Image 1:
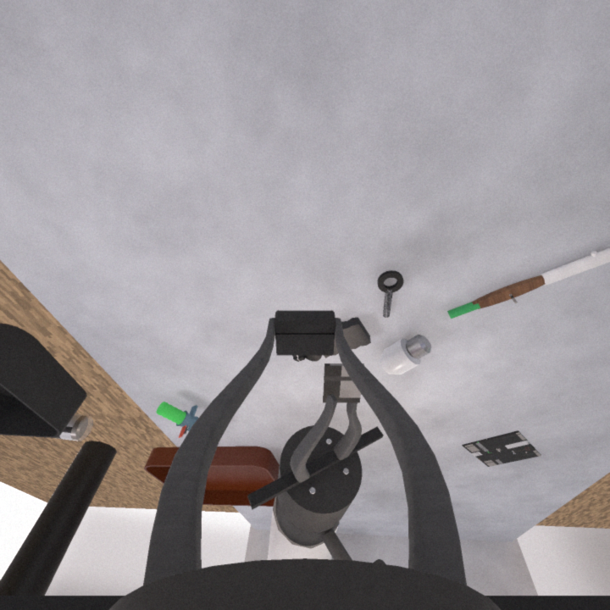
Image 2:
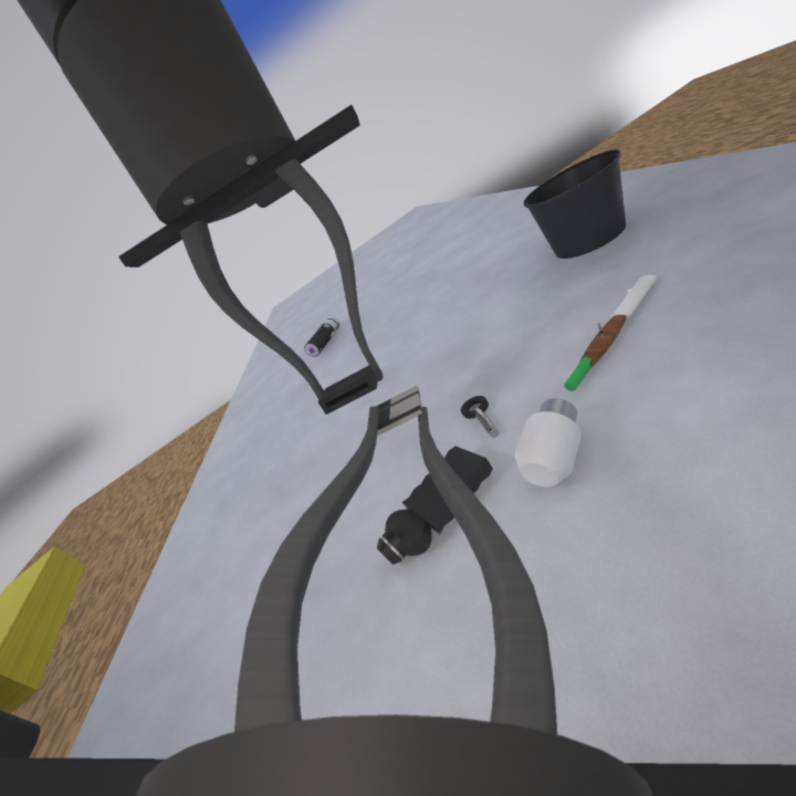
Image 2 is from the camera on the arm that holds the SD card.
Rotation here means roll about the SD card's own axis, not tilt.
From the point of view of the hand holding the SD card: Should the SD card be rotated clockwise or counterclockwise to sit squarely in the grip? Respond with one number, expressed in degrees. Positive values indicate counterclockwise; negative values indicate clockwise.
-29
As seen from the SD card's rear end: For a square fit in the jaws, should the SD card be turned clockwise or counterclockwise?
clockwise
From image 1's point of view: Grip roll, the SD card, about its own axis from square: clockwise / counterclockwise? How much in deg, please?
29° clockwise
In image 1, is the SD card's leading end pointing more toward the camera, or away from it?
toward
